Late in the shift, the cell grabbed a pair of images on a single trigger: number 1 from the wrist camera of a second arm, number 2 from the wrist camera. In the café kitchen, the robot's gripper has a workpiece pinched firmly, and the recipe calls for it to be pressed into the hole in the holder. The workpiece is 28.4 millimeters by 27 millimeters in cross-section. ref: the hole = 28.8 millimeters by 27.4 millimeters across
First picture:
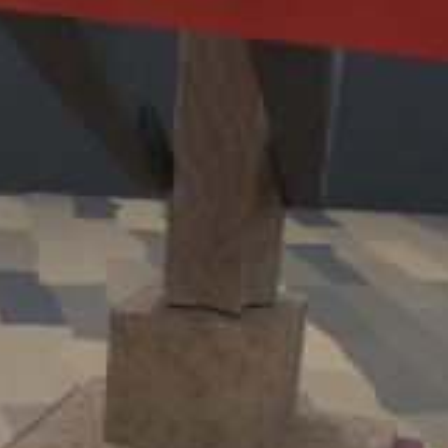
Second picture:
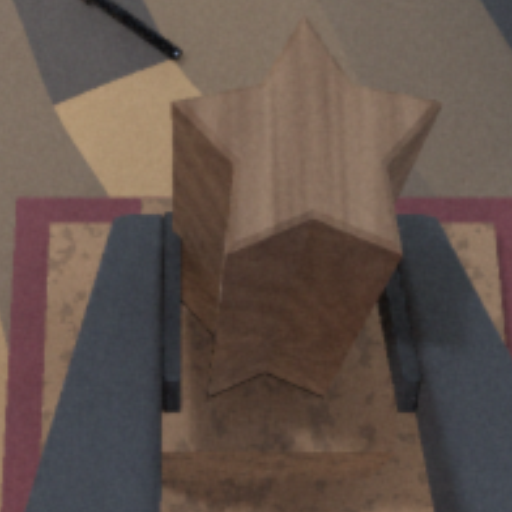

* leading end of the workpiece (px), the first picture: (214, 300)
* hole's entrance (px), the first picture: (214, 301)
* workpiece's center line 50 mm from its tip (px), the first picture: (233, 84)
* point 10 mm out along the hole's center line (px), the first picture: (217, 260)
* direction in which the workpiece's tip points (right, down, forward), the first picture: [-0.10, 0.93, 0.35]
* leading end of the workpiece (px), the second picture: (263, 320)
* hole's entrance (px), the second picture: (263, 320)
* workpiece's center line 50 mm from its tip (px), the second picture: (290, 215)
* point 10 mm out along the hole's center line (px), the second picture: (267, 304)
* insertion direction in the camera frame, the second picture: [0.00, 0.37, 0.93]
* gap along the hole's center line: 0.2 mm
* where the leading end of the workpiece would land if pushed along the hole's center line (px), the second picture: (263, 320)
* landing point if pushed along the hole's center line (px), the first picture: (214, 301)
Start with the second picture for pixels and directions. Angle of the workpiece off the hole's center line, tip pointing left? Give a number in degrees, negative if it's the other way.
0.2
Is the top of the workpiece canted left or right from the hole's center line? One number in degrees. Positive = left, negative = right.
-0.2
